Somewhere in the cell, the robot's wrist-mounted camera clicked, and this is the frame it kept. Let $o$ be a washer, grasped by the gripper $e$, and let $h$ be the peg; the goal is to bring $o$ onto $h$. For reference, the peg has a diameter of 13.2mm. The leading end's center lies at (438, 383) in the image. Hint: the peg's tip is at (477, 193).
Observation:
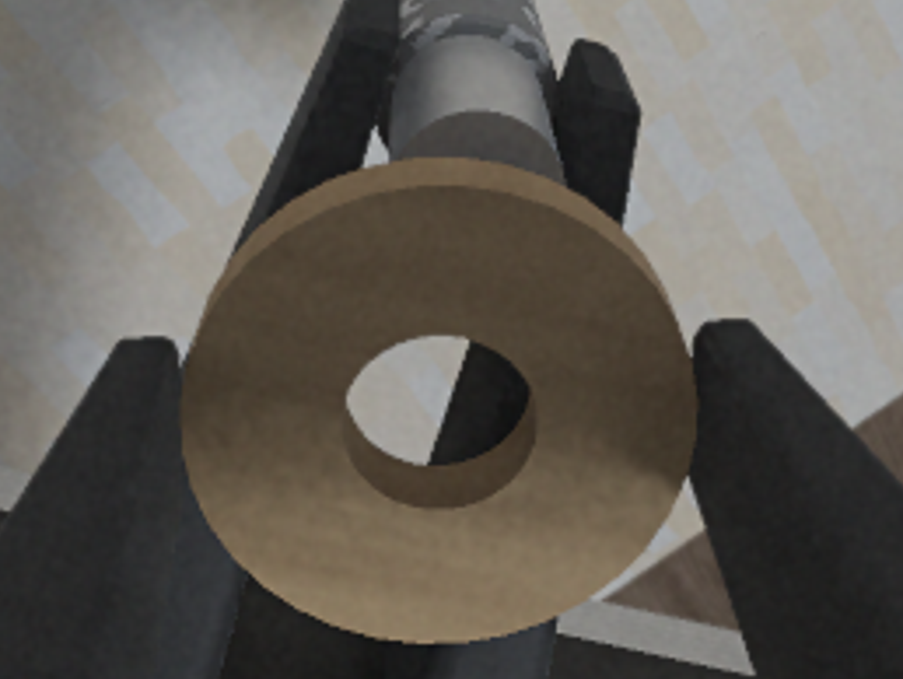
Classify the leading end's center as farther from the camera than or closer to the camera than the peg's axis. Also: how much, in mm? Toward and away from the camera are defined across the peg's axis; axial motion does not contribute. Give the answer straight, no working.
13.2 mm farther

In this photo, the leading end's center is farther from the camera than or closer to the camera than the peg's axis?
Farther

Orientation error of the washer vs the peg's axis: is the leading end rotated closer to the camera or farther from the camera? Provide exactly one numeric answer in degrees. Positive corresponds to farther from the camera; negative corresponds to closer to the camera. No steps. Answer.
0

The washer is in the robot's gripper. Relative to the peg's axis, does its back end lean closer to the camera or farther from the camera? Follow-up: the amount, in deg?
0 degrees
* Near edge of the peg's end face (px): (471, 110)
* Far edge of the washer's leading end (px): (454, 592)
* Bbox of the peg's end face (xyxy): [388, 110, 564, 273]
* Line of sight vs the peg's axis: 28 degrees

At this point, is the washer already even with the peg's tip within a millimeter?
No
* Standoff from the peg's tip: 3.5 mm
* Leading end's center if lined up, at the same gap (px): (479, 216)
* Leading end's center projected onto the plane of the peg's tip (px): (437, 354)
